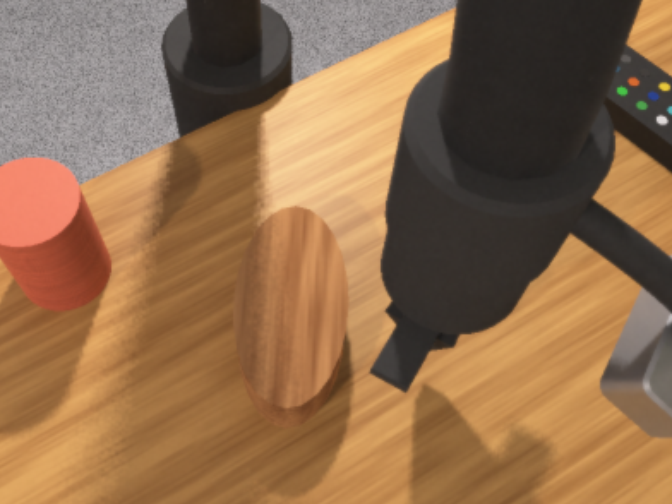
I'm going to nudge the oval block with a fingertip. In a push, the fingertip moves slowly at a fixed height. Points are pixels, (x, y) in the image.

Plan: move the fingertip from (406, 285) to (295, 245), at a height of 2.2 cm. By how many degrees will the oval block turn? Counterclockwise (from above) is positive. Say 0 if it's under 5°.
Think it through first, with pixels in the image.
In the image, it goes mostly left.
The center of mass is at (291, 314).
The push's line passes above the center of mass.
Pushing left, above the center of mass, turns it counterclockwise.
Answer: 31
